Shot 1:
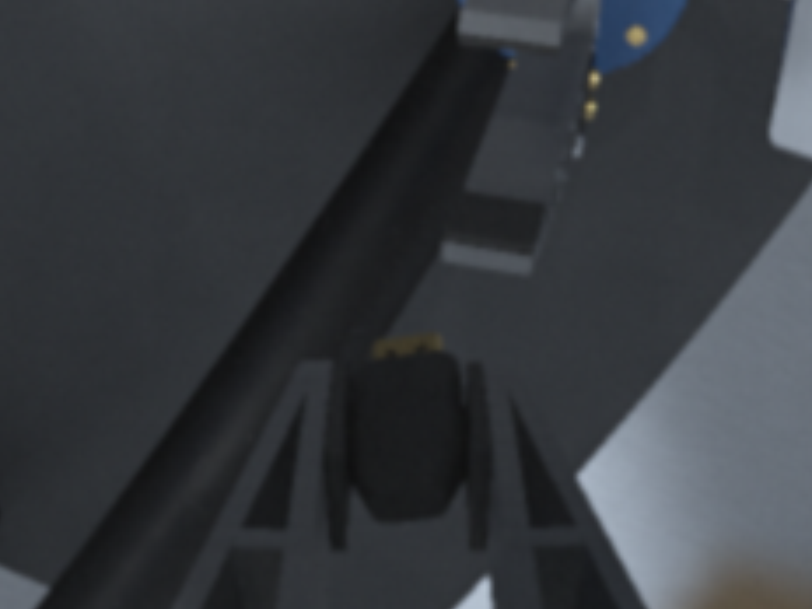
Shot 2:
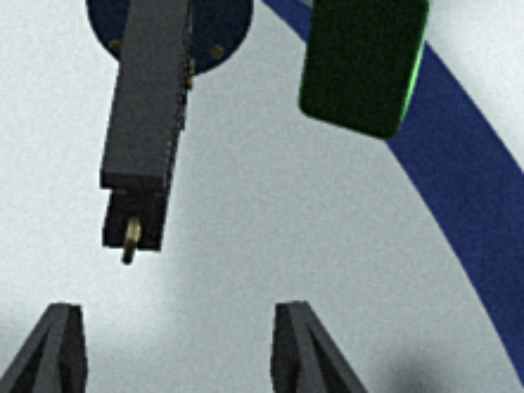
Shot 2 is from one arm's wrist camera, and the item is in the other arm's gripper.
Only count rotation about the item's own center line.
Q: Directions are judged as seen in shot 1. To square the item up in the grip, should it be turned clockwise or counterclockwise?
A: clockwise
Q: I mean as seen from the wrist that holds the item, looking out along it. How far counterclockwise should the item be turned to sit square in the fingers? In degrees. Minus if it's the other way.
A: -10
